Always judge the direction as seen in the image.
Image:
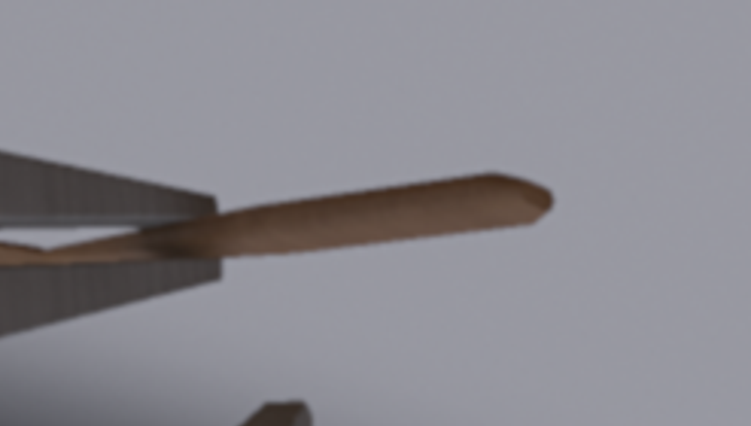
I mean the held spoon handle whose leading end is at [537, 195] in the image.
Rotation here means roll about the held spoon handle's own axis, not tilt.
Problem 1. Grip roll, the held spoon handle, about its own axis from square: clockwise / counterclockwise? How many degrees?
clockwise, 16 deg
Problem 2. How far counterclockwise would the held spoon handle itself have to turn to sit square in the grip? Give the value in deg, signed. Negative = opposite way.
16
